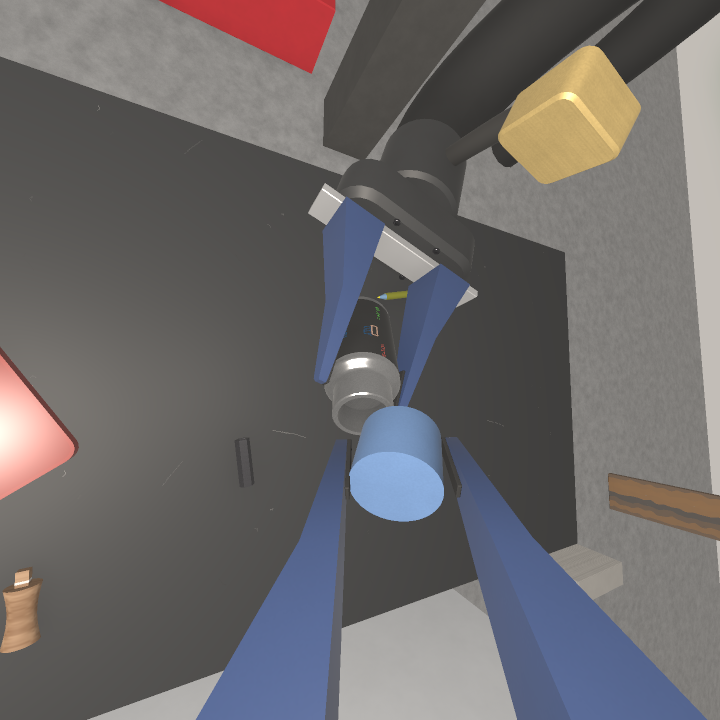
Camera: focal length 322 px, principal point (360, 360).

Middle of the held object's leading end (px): (400, 438)
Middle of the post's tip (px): (363, 416)
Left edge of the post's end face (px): (333, 418)
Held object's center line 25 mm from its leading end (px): (395, 479)
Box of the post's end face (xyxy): [333, 394, 393, 435]
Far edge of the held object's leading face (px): (400, 467)
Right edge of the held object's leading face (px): (441, 440)
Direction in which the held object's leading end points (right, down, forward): [0.19, -0.44, 0.88]
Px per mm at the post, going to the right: 1.9
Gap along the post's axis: 19.3 mm
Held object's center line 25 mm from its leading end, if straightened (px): (407, 488)
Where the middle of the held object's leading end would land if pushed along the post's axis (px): (396, 407)
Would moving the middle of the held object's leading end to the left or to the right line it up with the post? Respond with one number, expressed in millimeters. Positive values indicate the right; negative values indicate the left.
-17.3
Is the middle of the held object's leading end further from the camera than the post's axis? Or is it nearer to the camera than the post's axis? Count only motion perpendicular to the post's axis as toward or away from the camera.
Nearer
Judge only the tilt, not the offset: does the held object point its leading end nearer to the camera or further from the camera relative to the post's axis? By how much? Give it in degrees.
Further, 12.5 deg
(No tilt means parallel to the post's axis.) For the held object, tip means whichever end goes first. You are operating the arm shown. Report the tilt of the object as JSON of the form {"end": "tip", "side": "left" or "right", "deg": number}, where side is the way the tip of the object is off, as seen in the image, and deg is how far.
{"end": "tip", "side": "right", "deg": 10.6}
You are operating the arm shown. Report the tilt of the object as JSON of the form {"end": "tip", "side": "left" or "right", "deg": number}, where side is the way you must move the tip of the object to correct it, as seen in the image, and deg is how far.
{"end": "tip", "side": "left", "deg": 10.6}
